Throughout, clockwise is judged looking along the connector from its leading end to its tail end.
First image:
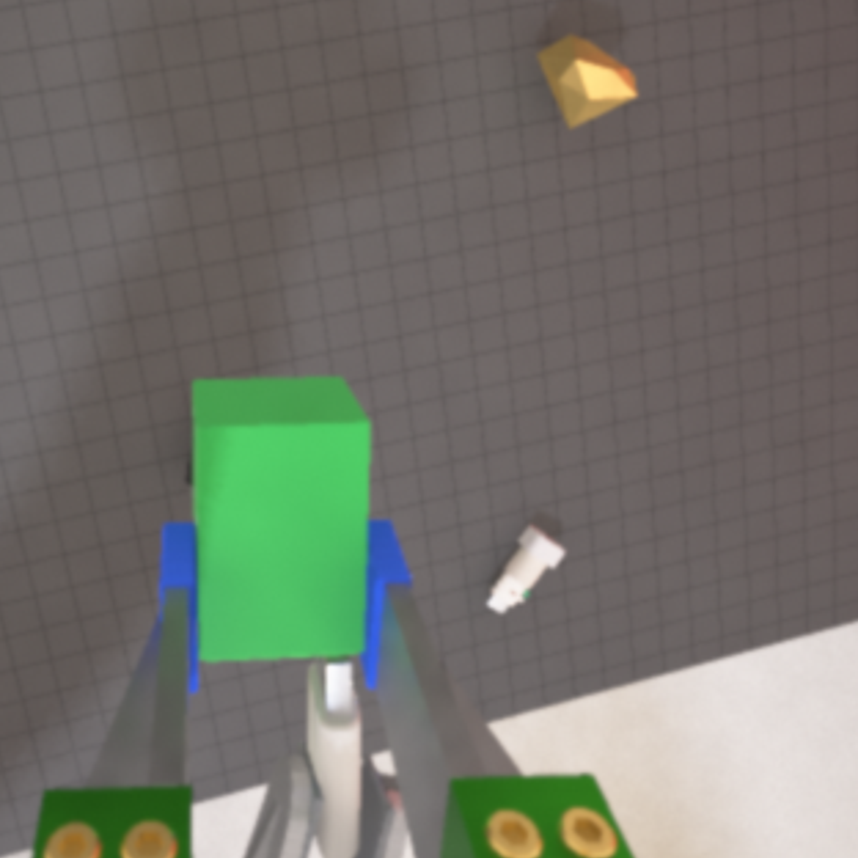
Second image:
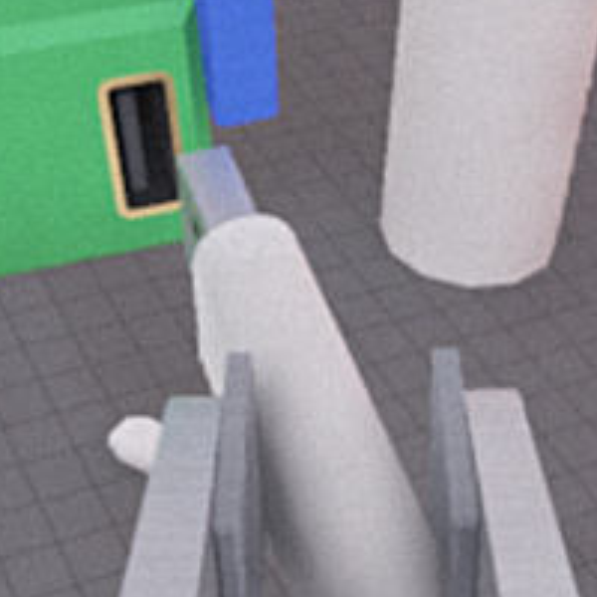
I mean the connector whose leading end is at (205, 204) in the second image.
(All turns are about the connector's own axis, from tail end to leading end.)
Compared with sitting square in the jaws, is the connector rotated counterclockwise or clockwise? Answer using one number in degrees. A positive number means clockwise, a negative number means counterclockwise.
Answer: -2
